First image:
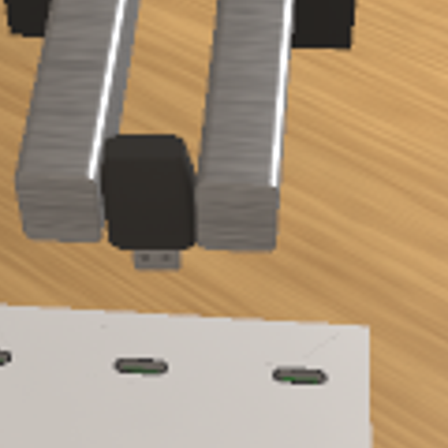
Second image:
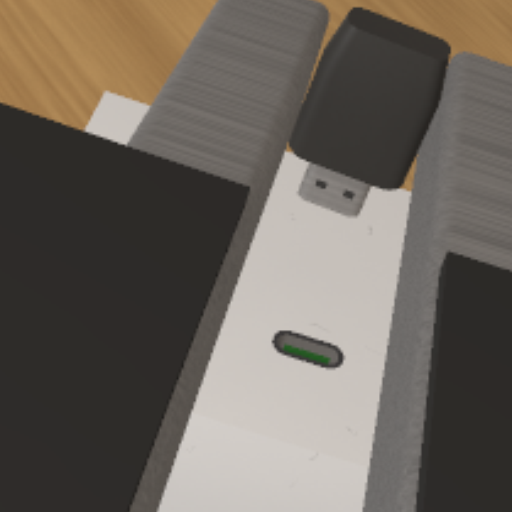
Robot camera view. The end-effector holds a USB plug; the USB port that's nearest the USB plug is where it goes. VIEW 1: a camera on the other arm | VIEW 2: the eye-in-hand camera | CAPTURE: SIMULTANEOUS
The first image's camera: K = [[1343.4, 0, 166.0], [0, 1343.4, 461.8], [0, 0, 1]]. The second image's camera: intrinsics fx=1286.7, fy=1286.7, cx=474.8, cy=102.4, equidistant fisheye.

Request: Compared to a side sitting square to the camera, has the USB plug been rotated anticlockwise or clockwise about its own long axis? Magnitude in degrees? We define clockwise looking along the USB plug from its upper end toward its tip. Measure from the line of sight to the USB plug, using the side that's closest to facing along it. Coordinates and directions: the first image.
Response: Unclear from this view: somewhere between 34.0° clockwise and 3.0° clockwise. A closer look or another angle would help.

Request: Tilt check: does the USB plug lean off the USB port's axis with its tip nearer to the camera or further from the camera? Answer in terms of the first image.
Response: Further

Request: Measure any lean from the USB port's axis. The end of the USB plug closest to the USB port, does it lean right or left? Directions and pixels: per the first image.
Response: It leans right.

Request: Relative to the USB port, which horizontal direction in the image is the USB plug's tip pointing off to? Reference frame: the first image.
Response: Right

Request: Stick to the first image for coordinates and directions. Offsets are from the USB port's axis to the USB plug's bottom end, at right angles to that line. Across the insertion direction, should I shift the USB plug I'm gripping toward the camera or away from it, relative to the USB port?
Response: I should shift it away from the camera.

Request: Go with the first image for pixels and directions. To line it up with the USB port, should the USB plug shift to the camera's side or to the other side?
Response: the other side
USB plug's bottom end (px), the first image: (158, 266)
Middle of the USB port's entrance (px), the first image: (140, 366)
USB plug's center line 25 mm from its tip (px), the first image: (144, 152)
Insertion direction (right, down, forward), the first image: [0.01, 0.72, 0.69]
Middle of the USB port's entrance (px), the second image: (308, 349)
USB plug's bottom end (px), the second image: (328, 204)
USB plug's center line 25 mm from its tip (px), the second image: (396, 41)
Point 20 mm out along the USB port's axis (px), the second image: (342, 256)
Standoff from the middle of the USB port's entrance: 25.1 mm
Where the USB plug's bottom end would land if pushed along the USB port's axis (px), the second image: (286, 324)
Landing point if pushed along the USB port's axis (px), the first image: (159, 378)
